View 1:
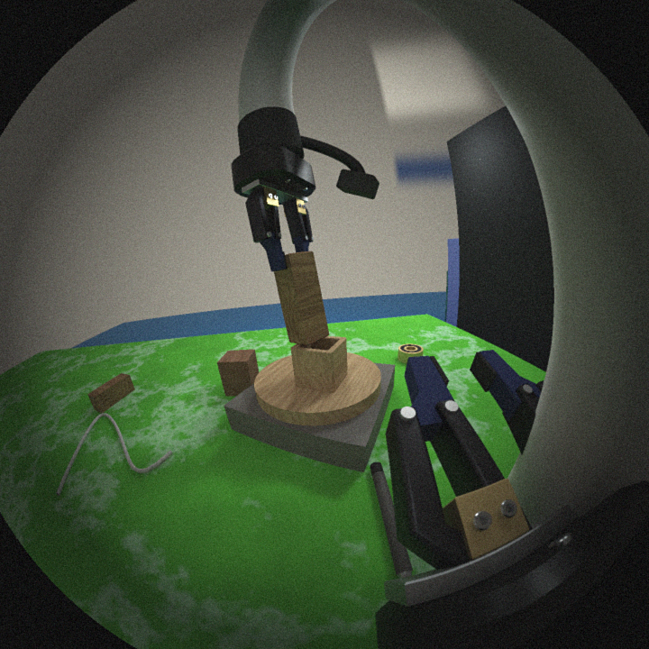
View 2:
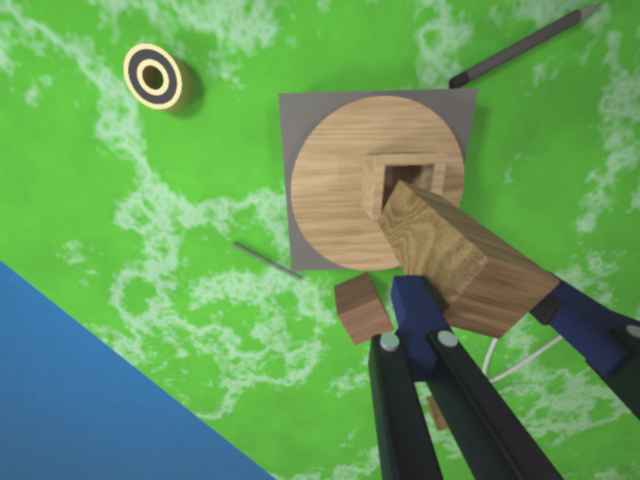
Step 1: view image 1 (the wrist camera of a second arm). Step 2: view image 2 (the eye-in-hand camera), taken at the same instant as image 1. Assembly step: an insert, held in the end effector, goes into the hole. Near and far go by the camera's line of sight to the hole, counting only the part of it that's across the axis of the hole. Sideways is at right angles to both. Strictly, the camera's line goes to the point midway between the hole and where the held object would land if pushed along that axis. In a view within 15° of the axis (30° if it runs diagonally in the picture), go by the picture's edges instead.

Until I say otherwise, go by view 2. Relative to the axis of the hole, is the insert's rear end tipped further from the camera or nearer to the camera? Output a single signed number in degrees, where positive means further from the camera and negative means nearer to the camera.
4

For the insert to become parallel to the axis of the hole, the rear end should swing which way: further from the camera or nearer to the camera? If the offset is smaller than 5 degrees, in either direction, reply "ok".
ok

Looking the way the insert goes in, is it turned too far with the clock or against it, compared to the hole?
With it

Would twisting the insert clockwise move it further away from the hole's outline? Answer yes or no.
Yes

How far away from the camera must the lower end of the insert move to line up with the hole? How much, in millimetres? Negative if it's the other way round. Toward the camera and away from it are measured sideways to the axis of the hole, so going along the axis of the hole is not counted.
-5

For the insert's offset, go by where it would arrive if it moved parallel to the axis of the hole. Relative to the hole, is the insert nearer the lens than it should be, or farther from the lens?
Farther

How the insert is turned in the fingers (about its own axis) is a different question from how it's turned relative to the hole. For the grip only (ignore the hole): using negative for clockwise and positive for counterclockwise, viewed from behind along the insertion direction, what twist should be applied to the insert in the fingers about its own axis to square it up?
21°

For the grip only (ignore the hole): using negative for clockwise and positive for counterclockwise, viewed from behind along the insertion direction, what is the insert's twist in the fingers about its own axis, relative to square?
-21°

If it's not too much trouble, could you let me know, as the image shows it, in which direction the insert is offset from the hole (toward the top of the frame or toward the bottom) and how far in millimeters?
Toward the bottom of the frame, 10 mm

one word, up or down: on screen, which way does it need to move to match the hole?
up

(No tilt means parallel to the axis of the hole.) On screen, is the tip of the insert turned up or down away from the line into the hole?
up

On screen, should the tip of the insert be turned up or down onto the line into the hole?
down
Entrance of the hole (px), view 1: [319, 342]
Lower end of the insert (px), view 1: [309, 339]
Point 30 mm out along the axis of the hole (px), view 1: [317, 313]
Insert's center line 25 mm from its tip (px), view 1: [304, 315]
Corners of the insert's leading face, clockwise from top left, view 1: [291, 342], [310, 334], [328, 336], [308, 345]
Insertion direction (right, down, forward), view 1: [0.06, 0.96, 0.27]
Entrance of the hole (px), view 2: [408, 190]
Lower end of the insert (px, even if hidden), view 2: [407, 208]
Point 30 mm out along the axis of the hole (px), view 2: [428, 199]
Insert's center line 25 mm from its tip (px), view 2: [422, 224]
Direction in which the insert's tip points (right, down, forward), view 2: [-0.02, -0.49, 0.87]
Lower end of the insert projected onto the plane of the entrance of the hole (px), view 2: [406, 207]
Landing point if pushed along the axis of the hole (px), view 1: [309, 341]
